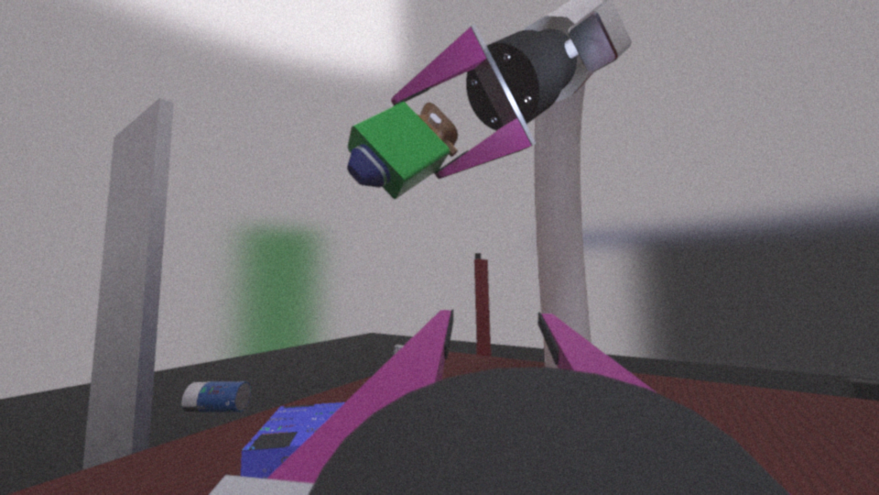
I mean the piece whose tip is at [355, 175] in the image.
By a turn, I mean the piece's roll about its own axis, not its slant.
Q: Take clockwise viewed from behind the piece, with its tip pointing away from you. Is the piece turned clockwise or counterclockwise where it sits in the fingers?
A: Clockwise
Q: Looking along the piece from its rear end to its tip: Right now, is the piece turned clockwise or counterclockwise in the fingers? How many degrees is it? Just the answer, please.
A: Clockwise, 20°
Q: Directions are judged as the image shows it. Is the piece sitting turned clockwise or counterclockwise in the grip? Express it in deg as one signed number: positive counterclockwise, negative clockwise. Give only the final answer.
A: +20
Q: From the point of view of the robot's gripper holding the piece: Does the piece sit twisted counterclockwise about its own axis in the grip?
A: No
